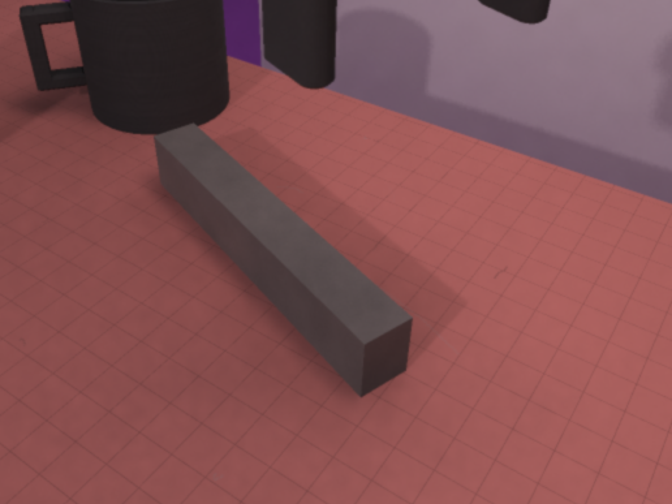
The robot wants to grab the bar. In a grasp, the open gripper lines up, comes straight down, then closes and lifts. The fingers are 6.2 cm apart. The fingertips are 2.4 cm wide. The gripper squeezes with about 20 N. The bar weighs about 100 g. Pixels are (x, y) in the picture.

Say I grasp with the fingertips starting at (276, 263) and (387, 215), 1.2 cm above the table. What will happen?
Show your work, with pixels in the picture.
Way in: a finger hits the bar at (263, 224).
Answer: A finger hits the bar on the way in.
